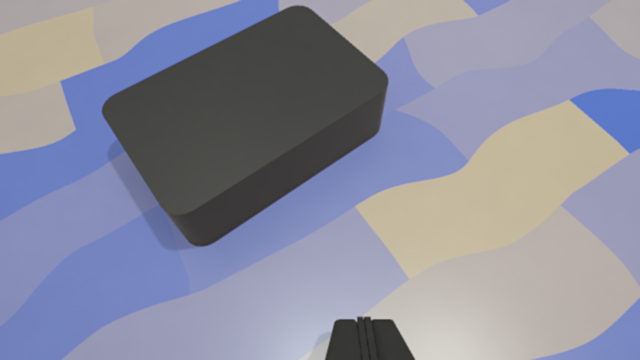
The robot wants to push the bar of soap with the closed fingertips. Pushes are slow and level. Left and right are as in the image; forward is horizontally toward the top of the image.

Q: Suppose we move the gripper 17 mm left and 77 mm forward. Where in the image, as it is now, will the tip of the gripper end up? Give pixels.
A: [305, 106]

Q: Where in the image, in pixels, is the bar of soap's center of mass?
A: [253, 116]

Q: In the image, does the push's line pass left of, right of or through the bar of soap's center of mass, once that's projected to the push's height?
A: Right of it

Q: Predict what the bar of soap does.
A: It slides, and turns counterclockwise by about 25° (seen from above).
